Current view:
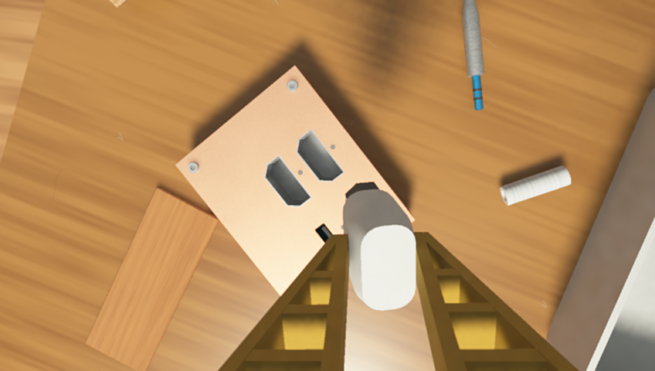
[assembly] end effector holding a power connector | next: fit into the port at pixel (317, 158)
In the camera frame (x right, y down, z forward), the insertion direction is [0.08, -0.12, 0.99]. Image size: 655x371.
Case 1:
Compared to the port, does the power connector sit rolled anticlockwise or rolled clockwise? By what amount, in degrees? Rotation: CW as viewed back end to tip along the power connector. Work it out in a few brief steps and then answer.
Across its tip, its midline runs from (345, 215) to (374, 212)
Matched to the port, that would run from (348, 222) to (371, 205)
So it's rolled about 35° clockwise
Answer: 35° clockwise
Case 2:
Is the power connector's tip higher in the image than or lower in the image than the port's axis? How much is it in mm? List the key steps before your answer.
Tip at (360, 214), port at (317, 158)
Gap along the axis ≈ 42.8 mm
Pushed straight in, it lands at (360, 193)
Its miss has a component of 34.8 px toward the bottom of the picture
Scale that way ≈ 2.53 px/mm
Offset = 34.8 / 2.53 = 13.8 mm
Answer: 13.8 mm lower
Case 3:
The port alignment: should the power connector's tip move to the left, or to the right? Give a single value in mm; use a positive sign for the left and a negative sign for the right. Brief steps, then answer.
Tip at (360, 214), port at (317, 158)
Gap along the axis ≈ 42.8 mm
Pushed straight in, it lands at (360, 193)
Its miss has a component of 43.1 px to the right
Scale that way ≈ 2.54 px/mm
Offset = 43.1 / 2.54 = 17.0 mm
Answer: +17.0
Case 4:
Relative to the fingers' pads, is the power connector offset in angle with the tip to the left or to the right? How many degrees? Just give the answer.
11° left
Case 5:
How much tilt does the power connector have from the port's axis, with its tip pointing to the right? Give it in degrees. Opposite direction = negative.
-11
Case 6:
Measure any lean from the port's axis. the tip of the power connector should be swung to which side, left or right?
right
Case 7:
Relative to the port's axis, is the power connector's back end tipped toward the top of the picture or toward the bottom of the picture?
down
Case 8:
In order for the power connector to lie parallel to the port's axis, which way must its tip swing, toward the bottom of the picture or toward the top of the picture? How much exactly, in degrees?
10° down
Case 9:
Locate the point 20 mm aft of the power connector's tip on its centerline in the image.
(374, 241)
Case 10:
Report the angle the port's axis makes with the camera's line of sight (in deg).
7
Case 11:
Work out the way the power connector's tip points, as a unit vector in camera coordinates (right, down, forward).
[-0.11, -0.29, 0.95]
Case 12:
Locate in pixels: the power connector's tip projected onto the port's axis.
(303, 168)
